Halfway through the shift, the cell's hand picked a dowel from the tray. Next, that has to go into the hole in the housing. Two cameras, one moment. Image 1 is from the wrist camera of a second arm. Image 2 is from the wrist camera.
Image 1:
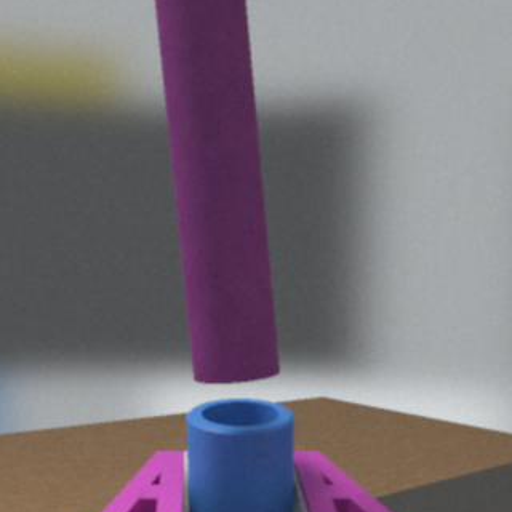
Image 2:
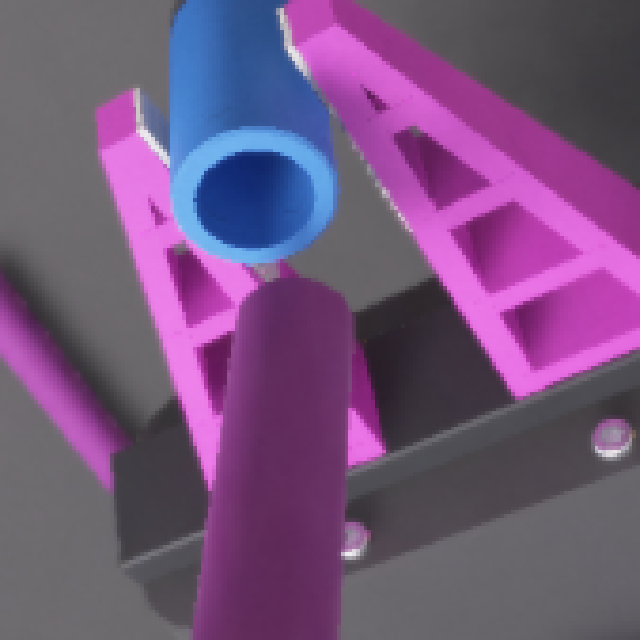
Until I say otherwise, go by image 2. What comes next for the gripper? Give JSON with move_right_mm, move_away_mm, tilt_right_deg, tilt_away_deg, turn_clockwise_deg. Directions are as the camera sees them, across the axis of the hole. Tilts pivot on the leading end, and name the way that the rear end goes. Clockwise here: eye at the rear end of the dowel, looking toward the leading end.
{"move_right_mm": -2.9, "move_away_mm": -8.6, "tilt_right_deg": 7, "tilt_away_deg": 3, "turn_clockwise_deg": 0}
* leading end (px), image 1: (236, 375)
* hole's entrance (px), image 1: (240, 413)
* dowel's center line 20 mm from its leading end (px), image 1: (221, 220)
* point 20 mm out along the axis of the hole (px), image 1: (239, 277)
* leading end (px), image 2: (294, 324)
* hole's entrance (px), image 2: (254, 200)
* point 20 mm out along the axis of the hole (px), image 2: (263, 345)
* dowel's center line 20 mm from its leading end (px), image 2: (280, 475)
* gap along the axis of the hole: 8 mm
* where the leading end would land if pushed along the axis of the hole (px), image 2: (289, 269)
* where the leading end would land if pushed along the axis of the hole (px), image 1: (237, 434)
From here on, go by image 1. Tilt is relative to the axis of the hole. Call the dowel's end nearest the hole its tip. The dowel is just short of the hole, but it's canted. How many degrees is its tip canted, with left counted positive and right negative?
-5°
